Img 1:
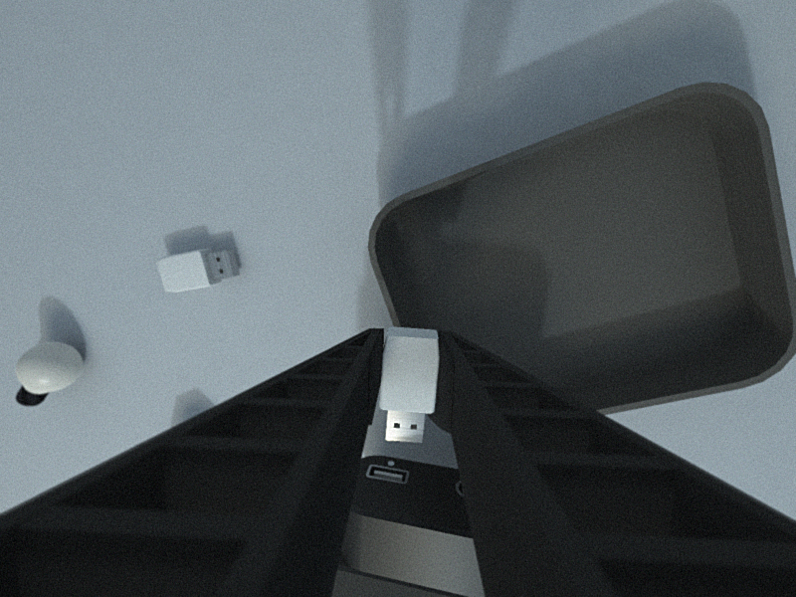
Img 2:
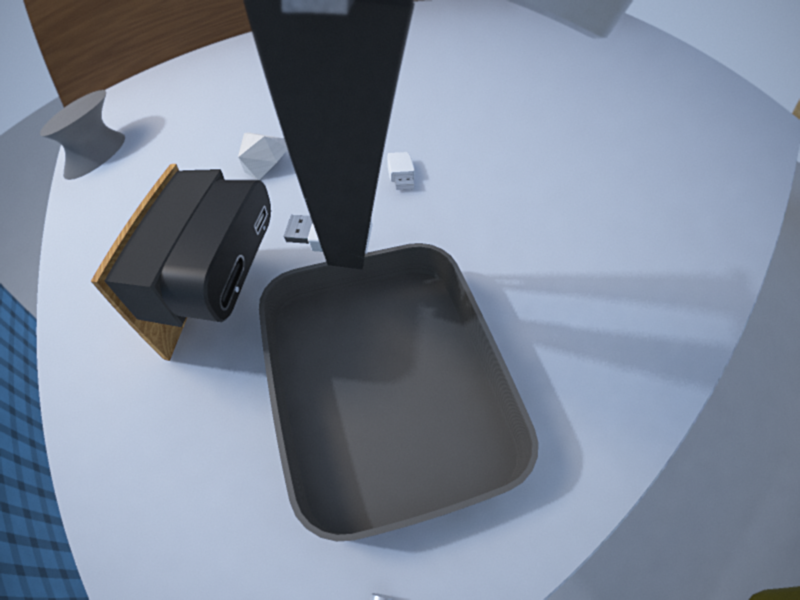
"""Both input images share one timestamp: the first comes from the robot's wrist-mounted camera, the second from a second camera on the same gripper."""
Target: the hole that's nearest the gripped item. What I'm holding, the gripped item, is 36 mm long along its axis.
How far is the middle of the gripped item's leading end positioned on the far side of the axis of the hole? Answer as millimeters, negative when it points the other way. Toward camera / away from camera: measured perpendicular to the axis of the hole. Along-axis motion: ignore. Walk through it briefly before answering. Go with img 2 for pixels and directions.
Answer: Img 2: tip at (288, 228), hole at (261, 219)
Img 1: tip at (404, 437), hole at (387, 473)
Let g be the gap along the axis, d the offset away from img 2's camera, and s the offset downward in img 2
s ≈ 3.1 mm
In img 2 it looks 12.2 mm out along the axis: 0.91 g + 0.41 d = 12.2
In img 1 it looks 4.6 mm across the axis (right is positive): -0.56 d + 0.83 s = 4.6
Solving: g = 15.0 mm, d = -3.6 mm
Final answer: -3.6
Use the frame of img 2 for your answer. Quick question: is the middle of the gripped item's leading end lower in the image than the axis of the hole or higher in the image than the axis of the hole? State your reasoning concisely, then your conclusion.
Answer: Tip at (288, 228), hole at (261, 219)
Gap along the axis ≈ 15.0 mm
Pushed straight in, it lands at (257, 226)
Its miss has a component of 6.8 px down in the image
Scale that way ≈ 2.22 px/mm
Offset = 6.8 / 2.22 = 3.1 mm
Final answer: lower
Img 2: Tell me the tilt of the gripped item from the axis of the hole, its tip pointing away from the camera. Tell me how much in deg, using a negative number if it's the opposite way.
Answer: 1
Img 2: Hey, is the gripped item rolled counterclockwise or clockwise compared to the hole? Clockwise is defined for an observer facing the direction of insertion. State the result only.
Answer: counterclockwise
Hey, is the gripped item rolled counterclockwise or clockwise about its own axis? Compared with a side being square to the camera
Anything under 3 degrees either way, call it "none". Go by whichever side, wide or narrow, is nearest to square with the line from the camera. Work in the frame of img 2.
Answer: clockwise
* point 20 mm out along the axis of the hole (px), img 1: (390, 420)
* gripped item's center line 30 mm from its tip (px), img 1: (411, 351)
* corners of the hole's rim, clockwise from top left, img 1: (371, 466), (407, 472), (404, 482), (368, 475)
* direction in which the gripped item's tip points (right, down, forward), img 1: [-0.07, 0.96, 0.26]
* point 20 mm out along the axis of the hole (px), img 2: (301, 222)
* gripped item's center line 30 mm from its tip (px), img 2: (354, 233)
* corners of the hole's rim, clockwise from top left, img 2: (264, 206), (266, 214), (257, 233), (255, 225)
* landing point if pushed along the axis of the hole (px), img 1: (401, 477)
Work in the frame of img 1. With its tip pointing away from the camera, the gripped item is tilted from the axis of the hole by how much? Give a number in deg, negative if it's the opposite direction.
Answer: 1
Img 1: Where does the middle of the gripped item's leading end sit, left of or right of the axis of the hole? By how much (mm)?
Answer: right, 4.6 mm
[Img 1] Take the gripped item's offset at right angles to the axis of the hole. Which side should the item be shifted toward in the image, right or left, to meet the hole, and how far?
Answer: Left, 4.6 mm
